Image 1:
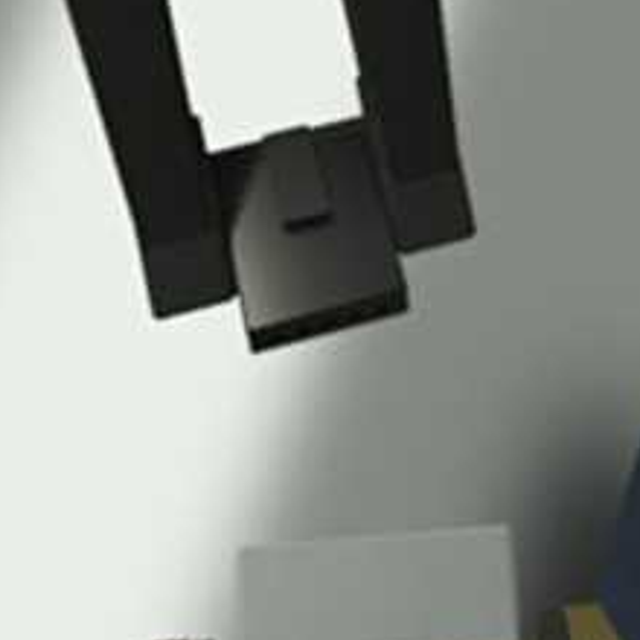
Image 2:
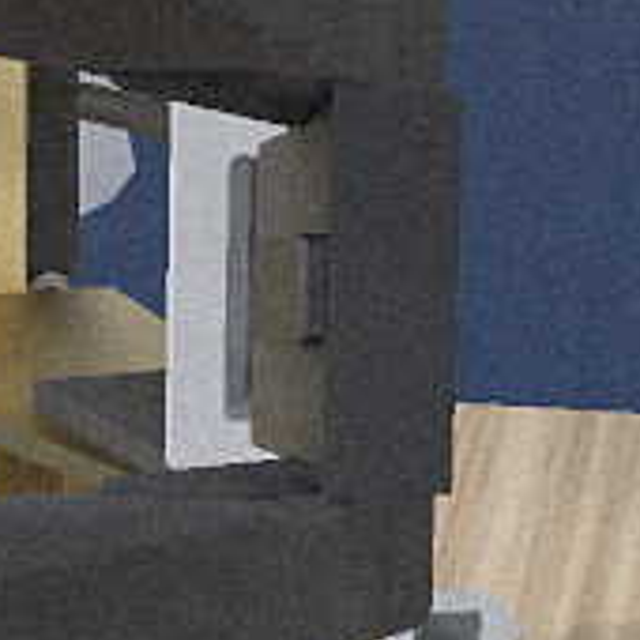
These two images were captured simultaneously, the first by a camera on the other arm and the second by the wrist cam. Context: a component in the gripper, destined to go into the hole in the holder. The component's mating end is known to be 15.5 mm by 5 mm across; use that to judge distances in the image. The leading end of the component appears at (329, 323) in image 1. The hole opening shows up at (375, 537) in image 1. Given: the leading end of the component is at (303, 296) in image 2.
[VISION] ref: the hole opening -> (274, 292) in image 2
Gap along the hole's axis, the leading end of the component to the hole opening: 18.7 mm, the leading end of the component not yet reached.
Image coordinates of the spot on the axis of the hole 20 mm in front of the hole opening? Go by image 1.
(367, 299)

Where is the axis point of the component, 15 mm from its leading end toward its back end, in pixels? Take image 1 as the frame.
(297, 188)

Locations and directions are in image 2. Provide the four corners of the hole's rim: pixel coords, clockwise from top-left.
(229, 153), (328, 160), (318, 426), (222, 421)

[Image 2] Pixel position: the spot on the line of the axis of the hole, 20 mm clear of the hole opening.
(213, 364)

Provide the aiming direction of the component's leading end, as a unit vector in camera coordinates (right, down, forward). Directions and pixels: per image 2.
[-0.41, -0.03, 0.91]

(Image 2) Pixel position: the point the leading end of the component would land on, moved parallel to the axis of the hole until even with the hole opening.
(348, 238)

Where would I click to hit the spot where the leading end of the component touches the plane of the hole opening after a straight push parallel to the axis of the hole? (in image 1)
(335, 542)

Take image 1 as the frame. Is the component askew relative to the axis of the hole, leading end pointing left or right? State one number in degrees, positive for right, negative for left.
11

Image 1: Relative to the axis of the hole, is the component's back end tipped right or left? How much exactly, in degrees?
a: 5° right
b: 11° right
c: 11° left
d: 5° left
c

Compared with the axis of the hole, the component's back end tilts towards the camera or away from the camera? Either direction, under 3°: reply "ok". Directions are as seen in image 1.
Away

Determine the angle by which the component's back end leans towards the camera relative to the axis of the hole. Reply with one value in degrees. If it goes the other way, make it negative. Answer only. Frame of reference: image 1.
-18

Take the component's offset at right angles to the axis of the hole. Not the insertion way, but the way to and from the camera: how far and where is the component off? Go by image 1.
4 mm too far from the camera

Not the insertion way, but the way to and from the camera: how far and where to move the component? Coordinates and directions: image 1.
4 mm closer to the camera

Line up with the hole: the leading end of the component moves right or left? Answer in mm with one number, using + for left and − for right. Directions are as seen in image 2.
4

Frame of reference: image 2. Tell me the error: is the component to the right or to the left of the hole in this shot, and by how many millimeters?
To the right, 4 millimeters
